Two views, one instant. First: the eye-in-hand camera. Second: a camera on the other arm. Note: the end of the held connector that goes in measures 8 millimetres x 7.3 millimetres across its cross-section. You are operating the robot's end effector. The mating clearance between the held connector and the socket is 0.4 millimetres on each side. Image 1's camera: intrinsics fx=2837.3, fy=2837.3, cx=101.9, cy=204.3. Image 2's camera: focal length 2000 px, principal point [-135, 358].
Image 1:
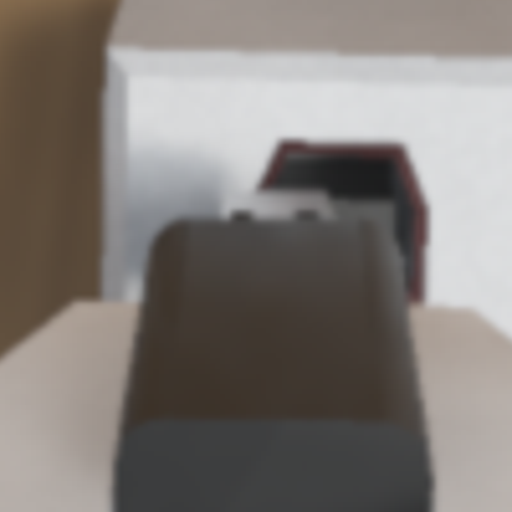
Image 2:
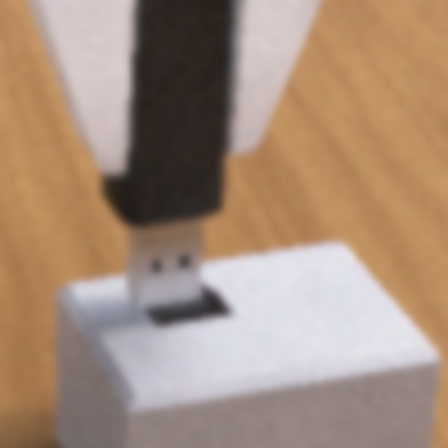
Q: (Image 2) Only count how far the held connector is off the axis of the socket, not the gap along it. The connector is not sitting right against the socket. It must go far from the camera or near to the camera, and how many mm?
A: Far from the camera, by 2.3 mm.

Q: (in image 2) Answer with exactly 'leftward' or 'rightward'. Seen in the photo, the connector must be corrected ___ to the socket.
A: rightward

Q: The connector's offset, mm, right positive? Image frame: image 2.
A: -3.0 mm

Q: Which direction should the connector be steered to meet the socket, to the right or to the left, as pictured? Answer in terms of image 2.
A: It should be steered to the right.
